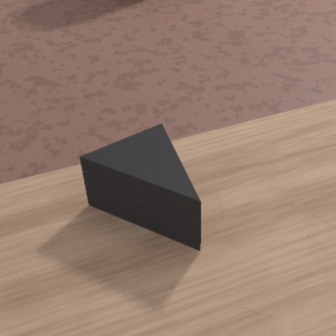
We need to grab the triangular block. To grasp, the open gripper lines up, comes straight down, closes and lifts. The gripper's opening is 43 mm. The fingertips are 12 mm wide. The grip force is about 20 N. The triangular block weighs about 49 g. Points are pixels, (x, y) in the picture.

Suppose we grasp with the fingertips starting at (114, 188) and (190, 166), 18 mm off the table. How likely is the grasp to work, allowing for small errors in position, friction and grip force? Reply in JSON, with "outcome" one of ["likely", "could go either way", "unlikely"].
{"outcome": "unlikely"}
